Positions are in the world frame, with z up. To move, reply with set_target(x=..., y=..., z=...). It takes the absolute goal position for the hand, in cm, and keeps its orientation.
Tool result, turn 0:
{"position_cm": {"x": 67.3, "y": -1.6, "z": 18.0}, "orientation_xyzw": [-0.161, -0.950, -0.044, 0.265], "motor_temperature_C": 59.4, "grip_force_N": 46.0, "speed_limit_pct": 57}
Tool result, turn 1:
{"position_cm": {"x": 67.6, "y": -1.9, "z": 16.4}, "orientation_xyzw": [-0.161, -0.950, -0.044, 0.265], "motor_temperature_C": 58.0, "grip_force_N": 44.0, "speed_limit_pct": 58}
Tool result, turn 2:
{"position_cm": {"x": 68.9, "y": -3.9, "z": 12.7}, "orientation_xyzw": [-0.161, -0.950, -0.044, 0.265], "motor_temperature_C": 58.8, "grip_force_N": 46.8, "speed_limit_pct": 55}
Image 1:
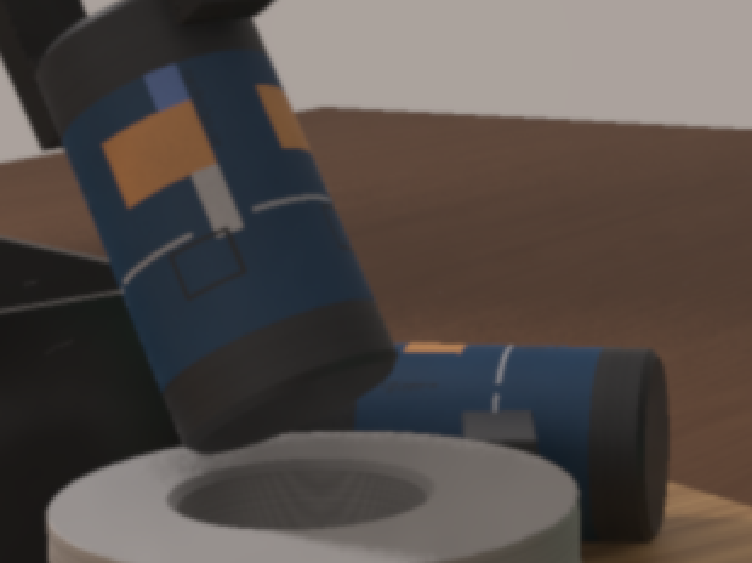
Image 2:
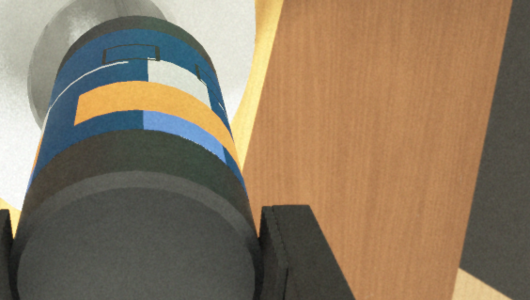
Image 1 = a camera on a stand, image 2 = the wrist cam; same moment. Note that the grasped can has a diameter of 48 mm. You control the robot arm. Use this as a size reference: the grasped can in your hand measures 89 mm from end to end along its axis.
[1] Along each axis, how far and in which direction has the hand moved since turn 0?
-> {"x": 1.6, "y": -2.3, "z": -5.3}

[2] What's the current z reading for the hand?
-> 12.7 cm

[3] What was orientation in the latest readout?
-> [-0.161, -0.950, -0.044, 0.265]
